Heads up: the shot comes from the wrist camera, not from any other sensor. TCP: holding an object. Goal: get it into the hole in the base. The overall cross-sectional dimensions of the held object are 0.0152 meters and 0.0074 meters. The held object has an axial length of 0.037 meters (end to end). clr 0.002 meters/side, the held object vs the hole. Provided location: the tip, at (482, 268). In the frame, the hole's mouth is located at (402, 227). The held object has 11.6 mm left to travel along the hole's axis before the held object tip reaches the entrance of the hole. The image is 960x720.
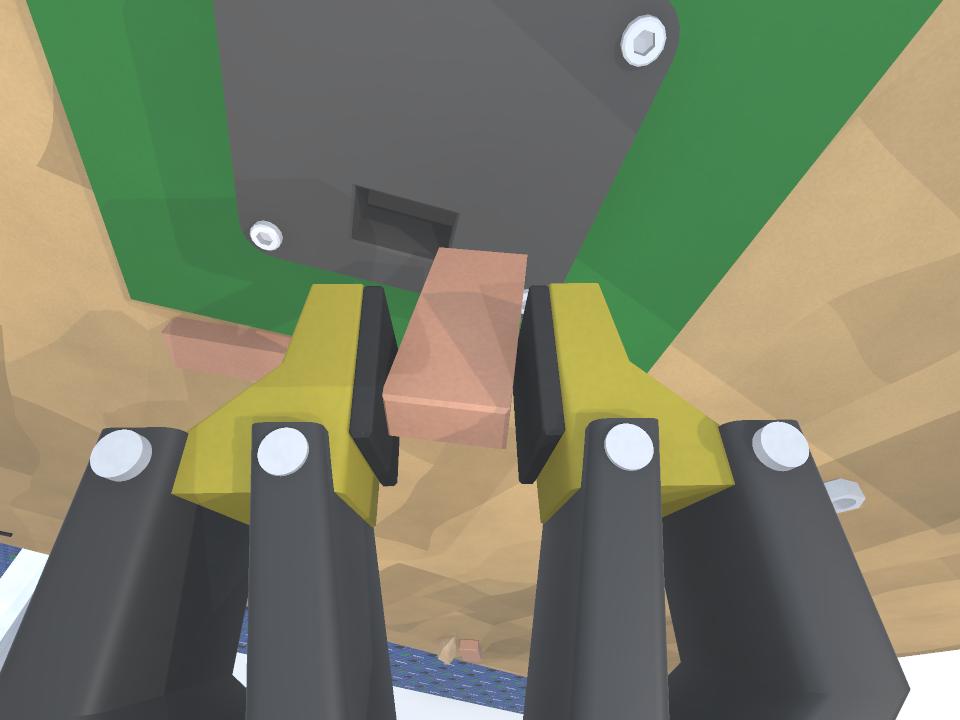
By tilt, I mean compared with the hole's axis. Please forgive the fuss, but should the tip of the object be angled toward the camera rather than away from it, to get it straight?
Yes

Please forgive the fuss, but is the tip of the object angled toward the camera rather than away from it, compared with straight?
No

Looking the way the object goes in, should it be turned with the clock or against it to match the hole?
With it

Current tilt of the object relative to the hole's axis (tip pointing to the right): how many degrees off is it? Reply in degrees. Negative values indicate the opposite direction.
+5

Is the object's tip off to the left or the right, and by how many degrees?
The right, 5°

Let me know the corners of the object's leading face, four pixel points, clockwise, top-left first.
(442, 248), (524, 255), (521, 287), (443, 280)

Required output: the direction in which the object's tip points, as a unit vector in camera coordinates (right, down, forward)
[0.14, -0.66, 0.74]

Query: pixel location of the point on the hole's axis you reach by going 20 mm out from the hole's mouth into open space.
(380, 291)

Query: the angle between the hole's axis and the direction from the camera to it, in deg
33°

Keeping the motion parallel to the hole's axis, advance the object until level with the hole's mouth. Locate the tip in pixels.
(486, 233)
